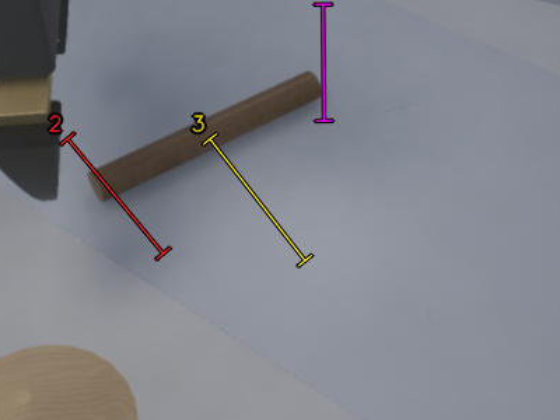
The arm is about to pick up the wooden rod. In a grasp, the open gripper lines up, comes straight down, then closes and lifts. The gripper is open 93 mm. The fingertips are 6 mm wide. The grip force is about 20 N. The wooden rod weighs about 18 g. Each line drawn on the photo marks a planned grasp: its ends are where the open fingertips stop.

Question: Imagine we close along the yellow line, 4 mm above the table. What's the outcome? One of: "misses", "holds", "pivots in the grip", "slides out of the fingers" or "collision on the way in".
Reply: collision on the way in
